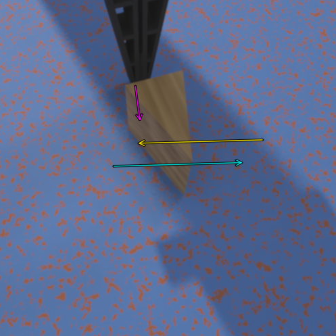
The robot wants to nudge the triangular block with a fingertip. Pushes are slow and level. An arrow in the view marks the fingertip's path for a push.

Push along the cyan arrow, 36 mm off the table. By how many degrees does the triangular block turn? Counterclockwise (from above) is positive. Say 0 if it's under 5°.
31
